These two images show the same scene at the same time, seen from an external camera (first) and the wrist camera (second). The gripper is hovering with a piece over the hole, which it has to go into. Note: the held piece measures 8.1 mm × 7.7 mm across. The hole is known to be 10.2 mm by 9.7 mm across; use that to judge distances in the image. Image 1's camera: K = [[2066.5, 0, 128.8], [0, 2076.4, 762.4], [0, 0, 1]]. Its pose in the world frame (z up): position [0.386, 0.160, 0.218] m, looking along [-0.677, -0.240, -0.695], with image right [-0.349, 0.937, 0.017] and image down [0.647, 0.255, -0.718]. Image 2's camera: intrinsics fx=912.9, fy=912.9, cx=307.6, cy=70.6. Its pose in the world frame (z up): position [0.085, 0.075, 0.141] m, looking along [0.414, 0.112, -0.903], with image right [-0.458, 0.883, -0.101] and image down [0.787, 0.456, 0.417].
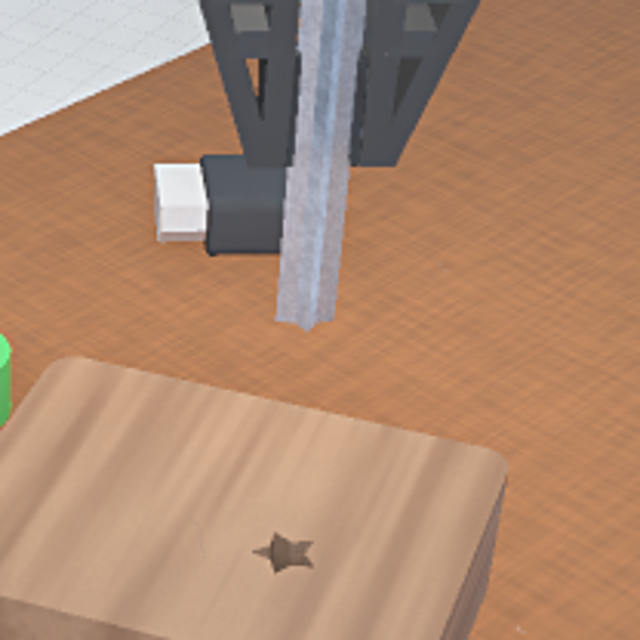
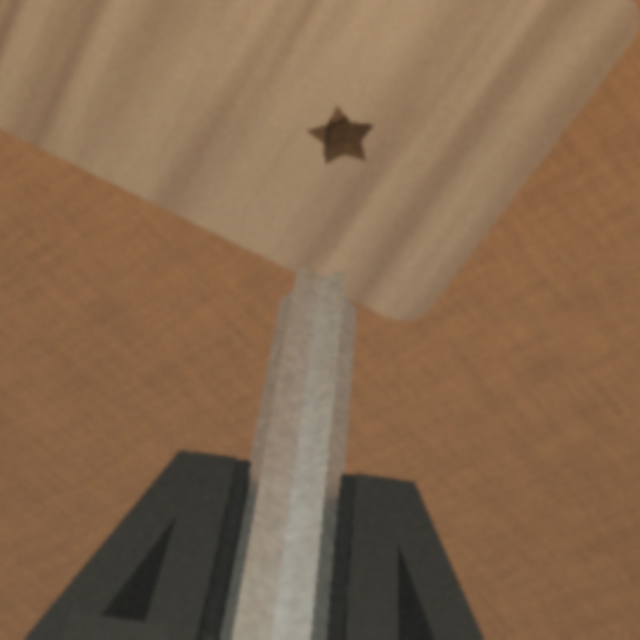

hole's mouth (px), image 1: [285, 553]
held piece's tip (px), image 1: [303, 316]
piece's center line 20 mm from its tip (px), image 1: [315, 184]
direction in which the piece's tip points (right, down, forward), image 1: [-0.02, 0.72, 0.69]
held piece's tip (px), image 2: [319, 292]
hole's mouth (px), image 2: [341, 137]
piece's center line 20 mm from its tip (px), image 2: [299, 440]
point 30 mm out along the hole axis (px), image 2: [324, 262]
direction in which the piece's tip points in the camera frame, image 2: [0.10, -0.41, 0.91]
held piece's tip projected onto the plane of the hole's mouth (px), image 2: [343, 120]
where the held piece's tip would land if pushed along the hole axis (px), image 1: [284, 541]
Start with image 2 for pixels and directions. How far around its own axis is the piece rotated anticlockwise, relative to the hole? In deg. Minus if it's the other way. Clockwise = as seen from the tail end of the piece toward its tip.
23
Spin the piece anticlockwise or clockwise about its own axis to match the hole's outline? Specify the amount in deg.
23° clockwise
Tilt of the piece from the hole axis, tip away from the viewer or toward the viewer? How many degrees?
0°
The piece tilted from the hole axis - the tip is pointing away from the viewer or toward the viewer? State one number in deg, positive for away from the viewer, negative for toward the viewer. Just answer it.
0
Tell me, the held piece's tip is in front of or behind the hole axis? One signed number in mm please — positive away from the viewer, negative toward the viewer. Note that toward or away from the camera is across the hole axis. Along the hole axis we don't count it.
-3
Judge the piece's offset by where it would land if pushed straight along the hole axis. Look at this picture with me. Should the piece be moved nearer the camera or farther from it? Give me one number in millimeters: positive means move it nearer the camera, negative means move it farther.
-3 mm
